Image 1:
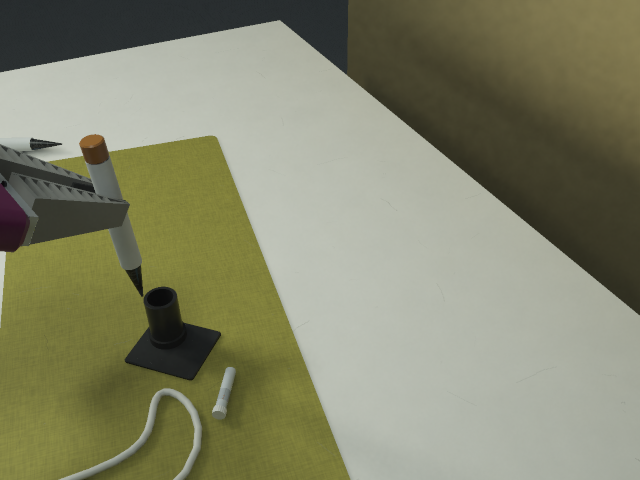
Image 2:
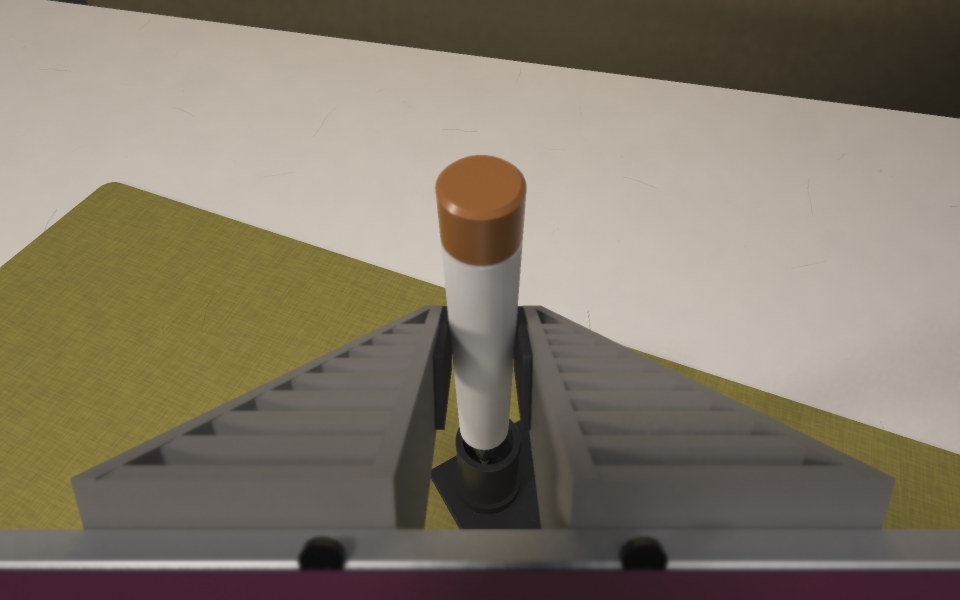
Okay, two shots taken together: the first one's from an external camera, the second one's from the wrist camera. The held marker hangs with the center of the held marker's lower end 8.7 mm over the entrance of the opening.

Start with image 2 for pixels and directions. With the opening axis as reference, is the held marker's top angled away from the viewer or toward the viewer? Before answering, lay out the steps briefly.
If it were straight, the held marker would be seen about 23° from end-on
It's seen about 19° from end-on
Its top leans 23 - 19 = 4° toward the viewer, so its bottom points away from the viewer
Final answer: toward

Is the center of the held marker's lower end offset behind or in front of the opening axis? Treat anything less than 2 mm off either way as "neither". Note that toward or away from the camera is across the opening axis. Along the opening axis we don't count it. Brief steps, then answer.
Image 2: bottom at [484, 463], opening at [488, 440]
Image 1: bottom at [142, 296], opening at [160, 297]
Let g be the gap along the axis, d the offset away from image 2's camera, and s the offset to the right in image 2
s ≈ -1.3 mm
In image 2 it looks -8.5 mm out along the axis: 0.42 g + 0.91 d + 0.01 s = -8.5
In image 1 it looks 4.1 mm out along the axis: 0.75 g + 0.24 d - 0.62 s = 4.1
Solving: g = 8.7 mm, d = -13.3 mm
Final answer: in front

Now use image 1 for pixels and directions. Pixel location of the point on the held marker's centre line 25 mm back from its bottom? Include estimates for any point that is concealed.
[134, 272]

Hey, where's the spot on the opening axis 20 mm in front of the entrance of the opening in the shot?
[156, 278]

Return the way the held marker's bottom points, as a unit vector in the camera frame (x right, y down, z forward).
[0.06, 0.76, 0.65]

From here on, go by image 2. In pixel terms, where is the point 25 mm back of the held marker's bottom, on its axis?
[484, 438]

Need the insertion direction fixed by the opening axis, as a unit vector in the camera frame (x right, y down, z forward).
[0.00, 0.61, 0.79]

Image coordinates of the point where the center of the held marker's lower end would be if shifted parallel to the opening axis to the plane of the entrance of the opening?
[484, 472]

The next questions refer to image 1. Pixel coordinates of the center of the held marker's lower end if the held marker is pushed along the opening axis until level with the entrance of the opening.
[144, 304]

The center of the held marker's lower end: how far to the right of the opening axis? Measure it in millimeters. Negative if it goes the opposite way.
-13.1
